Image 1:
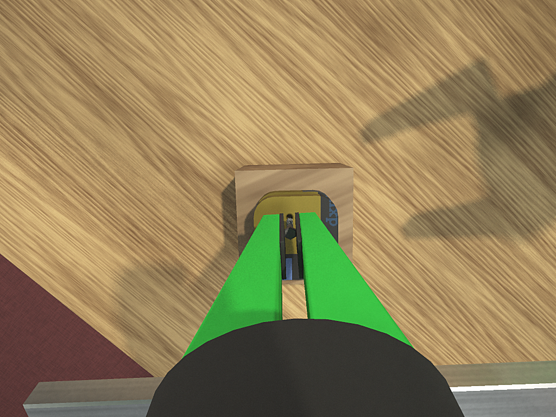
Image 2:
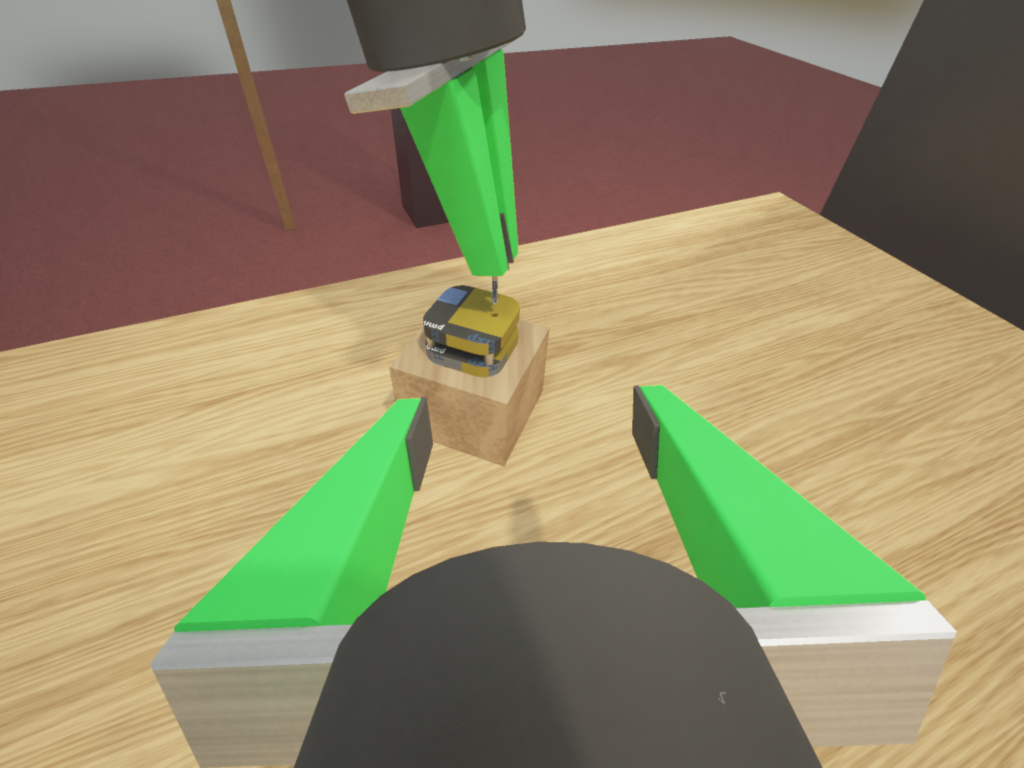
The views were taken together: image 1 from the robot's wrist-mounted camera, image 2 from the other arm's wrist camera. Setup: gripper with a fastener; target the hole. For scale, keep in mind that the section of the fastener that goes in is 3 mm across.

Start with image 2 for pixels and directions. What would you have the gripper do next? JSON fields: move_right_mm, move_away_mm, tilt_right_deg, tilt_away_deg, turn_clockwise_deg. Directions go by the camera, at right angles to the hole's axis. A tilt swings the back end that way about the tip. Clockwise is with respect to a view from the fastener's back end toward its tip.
{"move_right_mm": 0.0, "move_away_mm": 0.0, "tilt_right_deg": 0, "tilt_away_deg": 0, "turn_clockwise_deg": 0}
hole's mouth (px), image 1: (289, 217)
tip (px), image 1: (289, 220)
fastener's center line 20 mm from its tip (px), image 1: (290, 230)
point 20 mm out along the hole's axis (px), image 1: (289, 226)
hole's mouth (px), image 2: (494, 314)
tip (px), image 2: (494, 301)
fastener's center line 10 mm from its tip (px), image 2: (494, 285)
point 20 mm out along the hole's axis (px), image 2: (494, 281)
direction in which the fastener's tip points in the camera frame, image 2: [-0.04, 0.71, 0.71]
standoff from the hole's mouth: 7.9 mm
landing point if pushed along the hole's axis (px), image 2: (494, 314)
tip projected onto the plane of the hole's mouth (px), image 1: (289, 217)
